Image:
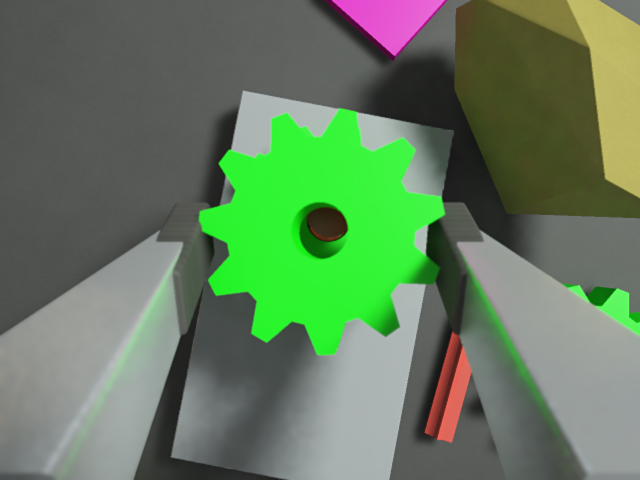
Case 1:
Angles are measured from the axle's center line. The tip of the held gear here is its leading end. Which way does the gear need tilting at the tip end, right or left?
Left
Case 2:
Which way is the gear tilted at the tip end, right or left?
Right
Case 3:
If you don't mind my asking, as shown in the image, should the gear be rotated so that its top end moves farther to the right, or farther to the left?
Its top end should move 5° farther to the right.
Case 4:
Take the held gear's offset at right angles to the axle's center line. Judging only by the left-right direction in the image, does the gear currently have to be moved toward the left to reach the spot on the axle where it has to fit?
No
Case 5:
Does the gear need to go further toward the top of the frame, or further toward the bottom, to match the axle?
Further toward the top
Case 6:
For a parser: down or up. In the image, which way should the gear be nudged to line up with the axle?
up
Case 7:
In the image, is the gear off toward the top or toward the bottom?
Bottom
